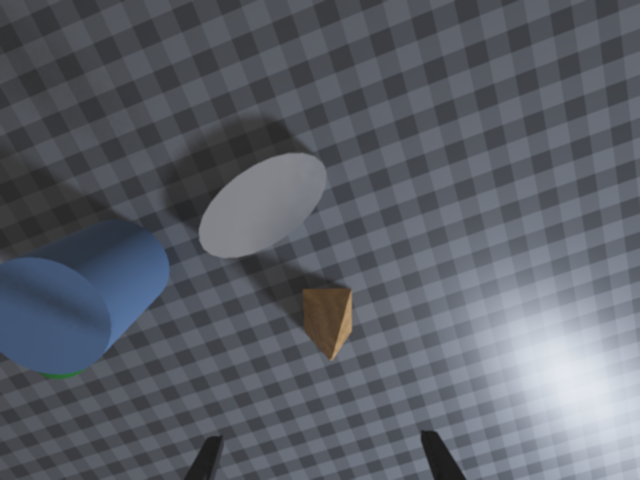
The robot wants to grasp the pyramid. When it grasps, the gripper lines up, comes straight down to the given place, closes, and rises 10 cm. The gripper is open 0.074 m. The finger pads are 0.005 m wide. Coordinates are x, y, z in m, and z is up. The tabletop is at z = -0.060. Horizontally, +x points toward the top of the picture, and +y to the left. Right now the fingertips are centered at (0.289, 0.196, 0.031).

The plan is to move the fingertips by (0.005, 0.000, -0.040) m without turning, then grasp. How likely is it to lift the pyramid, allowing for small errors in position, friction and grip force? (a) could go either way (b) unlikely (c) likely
a

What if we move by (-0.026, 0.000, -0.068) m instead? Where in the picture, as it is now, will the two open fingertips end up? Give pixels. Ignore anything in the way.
(255, 379) and (384, 376)
